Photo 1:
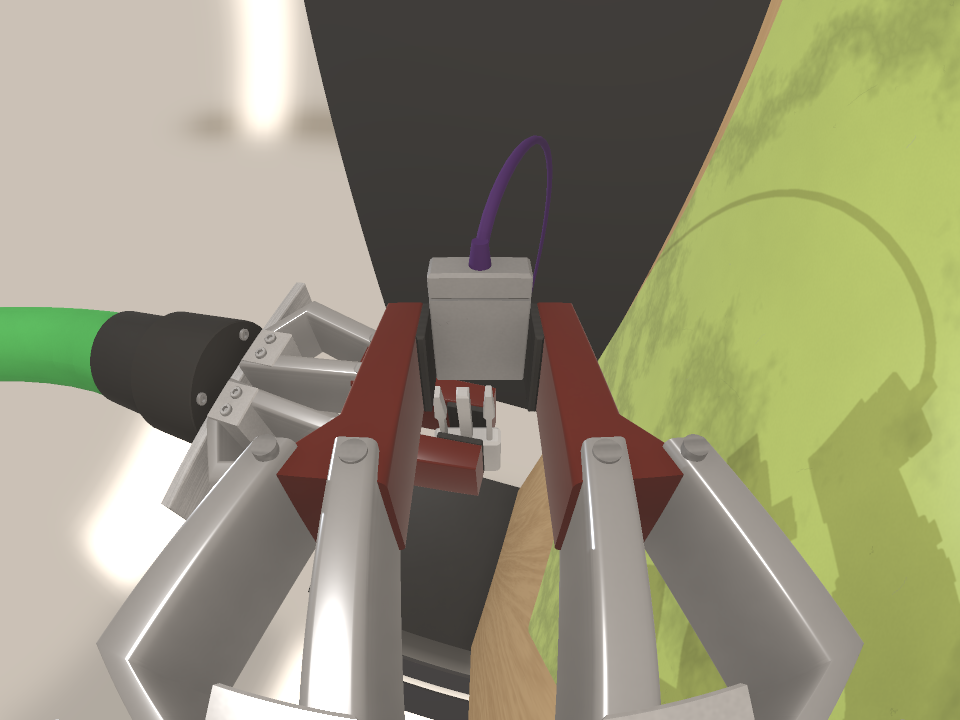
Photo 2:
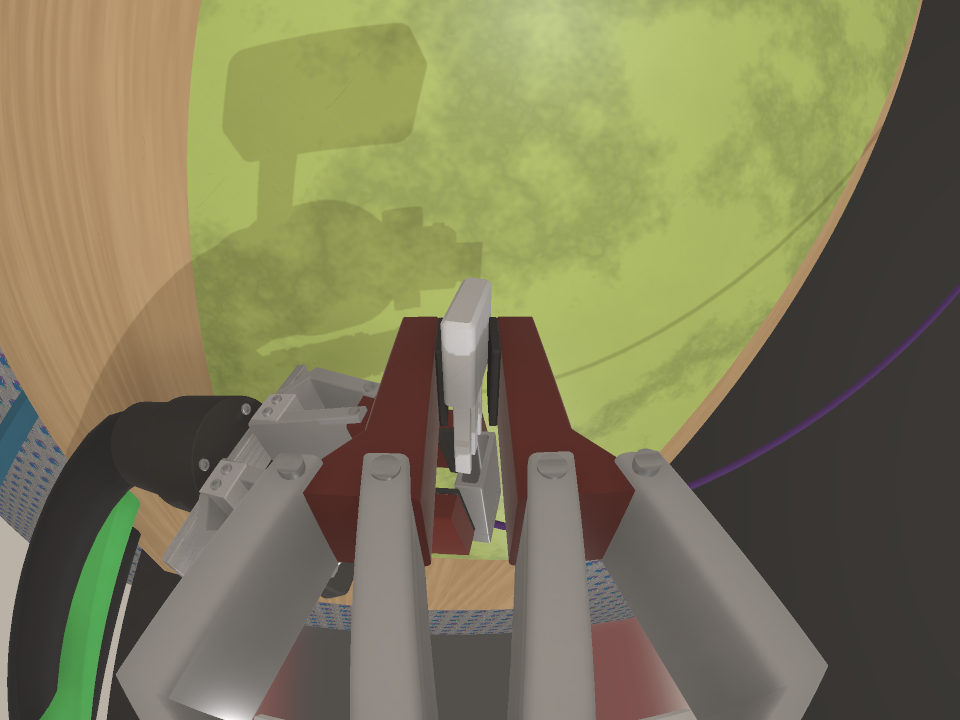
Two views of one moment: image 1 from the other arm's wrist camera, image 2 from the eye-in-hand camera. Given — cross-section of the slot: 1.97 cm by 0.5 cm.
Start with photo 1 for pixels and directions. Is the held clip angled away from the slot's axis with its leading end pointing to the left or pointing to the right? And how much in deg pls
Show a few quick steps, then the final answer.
Leading end at (462, 391)
20 mm back along its center line: (466, 427)
If it were straight, that would be at (464, 432)
The difference has a component of 2.1 px to the right
At about 3.06 px/mm, that's 2.1 / 3.06 = 0.7 mm
Its rear end leans asin(0.7 / 20) = 2° that way, so its leading end points to the left
Final answer: left, 2 degrees
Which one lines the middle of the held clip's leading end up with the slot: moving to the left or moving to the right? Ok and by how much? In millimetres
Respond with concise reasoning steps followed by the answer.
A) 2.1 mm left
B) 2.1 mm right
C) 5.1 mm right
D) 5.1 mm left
Leading end at (462, 391), slot at (480, 369)
Gap along the axis ≈ 9.1 mm
Pushed straight in, it lands at (461, 369)
Its miss has a component of 18.5 px to the left
Scale that way ≈ 3.65 px/mm
Offset = 18.5 / 3.65 = 5.1 mm
Final answer: C
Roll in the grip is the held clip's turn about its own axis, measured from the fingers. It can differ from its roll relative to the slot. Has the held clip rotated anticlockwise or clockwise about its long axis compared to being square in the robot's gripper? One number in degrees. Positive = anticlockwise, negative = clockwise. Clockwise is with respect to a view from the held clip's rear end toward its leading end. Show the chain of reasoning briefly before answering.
Across its leading end, its midline runs from (433, 391) to (491, 391)
Square in the fingers, that would run from (434, 386) to (491, 396)
So it's rolled about 12° clockwise
Final answer: -12
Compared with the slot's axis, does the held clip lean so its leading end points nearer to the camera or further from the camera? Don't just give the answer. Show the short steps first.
Leading end at (462, 391)
20 mm back along its center line: (466, 427)
If it were straight, that would be at (464, 432)
The difference has a component of 4.9 px further from the camera
At about 2.46 px/mm, that's 4.9 / 2.46 = 2.0 mm
Its rear end leans asin(2.0 / 20) = 6° that way, so its leading end points nearer to the camera
Final answer: nearer
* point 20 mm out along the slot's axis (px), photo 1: (480, 414)
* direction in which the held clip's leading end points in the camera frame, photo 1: [-0.03, -0.64, -0.77]
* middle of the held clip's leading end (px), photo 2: (469, 450)
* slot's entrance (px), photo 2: (475, 457)
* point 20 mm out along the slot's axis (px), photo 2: (468, 409)
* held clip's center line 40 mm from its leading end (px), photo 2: (468, 328)
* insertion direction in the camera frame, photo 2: [0.09, 0.80, 0.59]
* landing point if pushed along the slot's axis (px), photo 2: (472, 470)
